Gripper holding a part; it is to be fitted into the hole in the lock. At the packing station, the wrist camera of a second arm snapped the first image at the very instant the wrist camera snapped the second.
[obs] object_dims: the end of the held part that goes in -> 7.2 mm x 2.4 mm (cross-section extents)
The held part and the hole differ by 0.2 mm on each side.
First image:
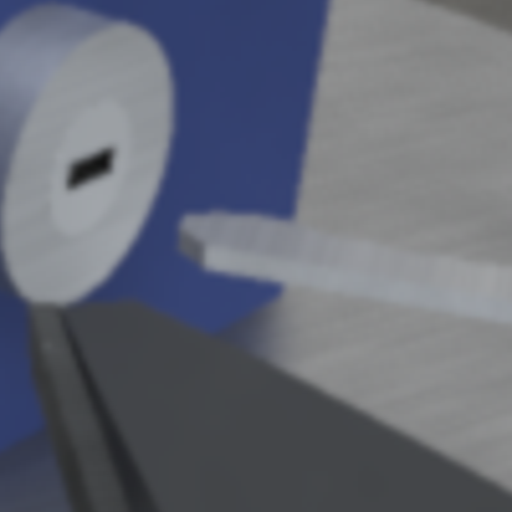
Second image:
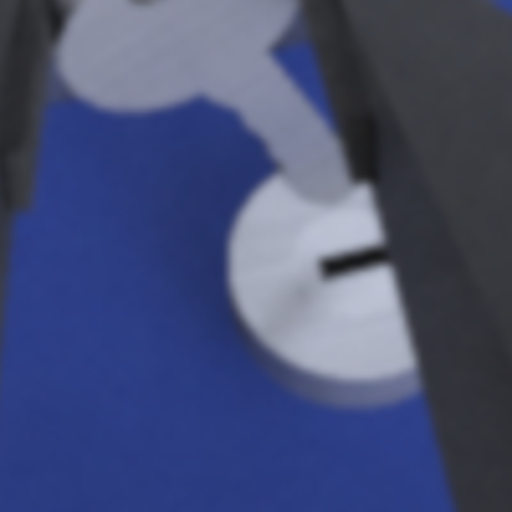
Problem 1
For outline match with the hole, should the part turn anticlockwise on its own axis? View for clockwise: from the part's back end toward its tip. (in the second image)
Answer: No
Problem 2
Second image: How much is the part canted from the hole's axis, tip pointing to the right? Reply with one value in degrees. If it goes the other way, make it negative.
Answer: 20
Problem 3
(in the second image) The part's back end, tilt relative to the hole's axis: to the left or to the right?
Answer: Left
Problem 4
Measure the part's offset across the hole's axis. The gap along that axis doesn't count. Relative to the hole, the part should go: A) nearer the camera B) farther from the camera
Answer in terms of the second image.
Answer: A
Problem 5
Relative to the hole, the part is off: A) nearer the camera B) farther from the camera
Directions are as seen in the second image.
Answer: B
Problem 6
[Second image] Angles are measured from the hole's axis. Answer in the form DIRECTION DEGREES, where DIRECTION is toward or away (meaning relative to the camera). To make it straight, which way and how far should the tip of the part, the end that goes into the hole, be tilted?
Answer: toward 9
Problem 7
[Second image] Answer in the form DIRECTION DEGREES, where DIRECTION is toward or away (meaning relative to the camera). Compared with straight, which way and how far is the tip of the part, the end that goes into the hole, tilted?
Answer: away 9
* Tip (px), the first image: (181, 232)
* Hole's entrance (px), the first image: (90, 168)
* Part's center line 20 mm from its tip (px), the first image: (397, 270)
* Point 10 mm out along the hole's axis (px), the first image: (179, 199)
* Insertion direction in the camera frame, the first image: [-0.76, -0.33, 0.56]
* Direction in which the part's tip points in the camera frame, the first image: [-0.94, -0.19, 0.27]
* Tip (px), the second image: (338, 193)
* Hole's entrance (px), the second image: (352, 261)
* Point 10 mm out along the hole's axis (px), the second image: (356, 219)
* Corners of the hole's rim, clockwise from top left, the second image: (316, 259), (381, 242), (390, 264), (323, 281)
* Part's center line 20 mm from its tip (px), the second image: (273, 121)
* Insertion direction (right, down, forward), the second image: [0.05, 0.58, 0.81]
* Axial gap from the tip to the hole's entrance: 10 mm
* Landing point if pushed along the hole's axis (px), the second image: (335, 236)
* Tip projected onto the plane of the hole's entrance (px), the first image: (92, 200)
